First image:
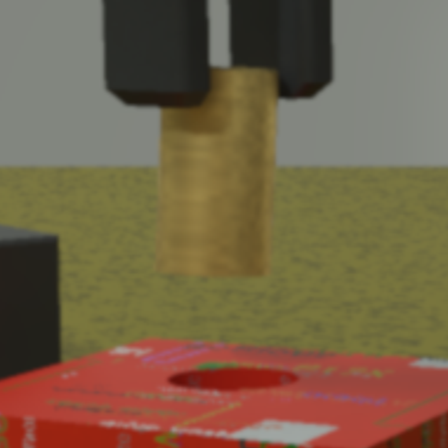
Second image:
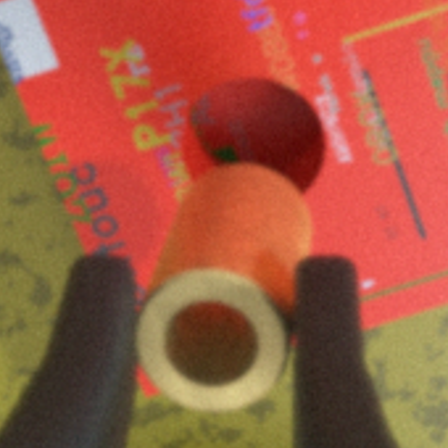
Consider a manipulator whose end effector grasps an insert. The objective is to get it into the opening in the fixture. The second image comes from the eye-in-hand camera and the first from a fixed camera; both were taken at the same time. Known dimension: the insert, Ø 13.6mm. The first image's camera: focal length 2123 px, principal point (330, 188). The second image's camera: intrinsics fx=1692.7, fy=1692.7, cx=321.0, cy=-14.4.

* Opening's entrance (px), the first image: (233, 378)
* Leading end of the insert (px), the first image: (213, 272)
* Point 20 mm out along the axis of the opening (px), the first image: (231, 207)
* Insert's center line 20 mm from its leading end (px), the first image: (219, 101)
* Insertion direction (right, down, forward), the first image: [0.01, 1.00, 0.09]
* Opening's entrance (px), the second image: (253, 146)
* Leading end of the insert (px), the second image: (243, 227)
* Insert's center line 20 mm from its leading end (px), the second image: (216, 322)
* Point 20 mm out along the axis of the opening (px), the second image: (244, 224)
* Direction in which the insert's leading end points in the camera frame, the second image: [0.07, -0.28, 0.96]
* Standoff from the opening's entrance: 12.1 mm
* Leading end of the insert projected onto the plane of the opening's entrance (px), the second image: (248, 180)
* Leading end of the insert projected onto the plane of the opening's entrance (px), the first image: (214, 373)

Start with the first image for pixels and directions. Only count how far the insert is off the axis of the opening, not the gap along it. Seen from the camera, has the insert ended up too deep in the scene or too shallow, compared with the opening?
Too deep

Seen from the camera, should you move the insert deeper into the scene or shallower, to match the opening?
Shallower

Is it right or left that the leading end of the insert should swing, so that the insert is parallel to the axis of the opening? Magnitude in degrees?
Right, 3°

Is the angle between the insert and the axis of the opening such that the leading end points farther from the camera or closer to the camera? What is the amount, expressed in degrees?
Closer, 3°

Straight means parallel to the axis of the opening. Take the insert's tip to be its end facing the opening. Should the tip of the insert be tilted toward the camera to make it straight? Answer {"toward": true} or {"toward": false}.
{"toward": false}
